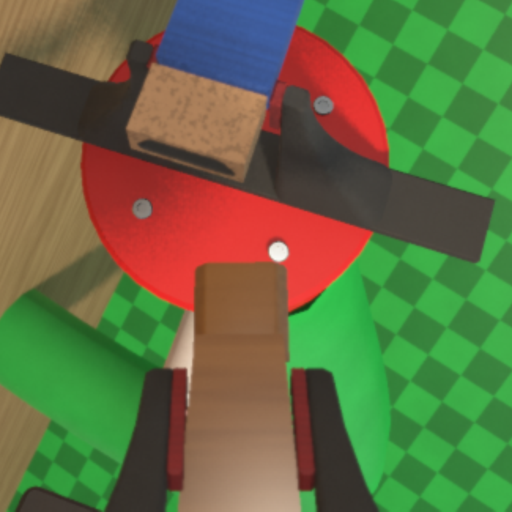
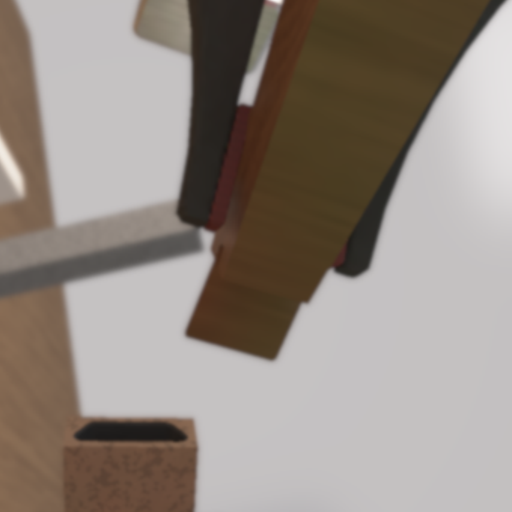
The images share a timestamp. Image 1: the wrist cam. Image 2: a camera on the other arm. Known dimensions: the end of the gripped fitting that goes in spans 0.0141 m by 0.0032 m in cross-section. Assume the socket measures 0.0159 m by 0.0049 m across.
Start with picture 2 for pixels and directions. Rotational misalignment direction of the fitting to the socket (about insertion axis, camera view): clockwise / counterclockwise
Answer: counterclockwise
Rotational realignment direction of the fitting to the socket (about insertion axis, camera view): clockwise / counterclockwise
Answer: clockwise
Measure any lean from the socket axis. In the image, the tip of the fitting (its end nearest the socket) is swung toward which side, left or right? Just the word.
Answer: left
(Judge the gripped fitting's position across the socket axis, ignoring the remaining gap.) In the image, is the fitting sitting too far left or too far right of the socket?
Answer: Right
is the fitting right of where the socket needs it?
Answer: yes
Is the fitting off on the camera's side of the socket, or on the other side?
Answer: the other side
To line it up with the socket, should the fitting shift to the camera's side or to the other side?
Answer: the camera's side
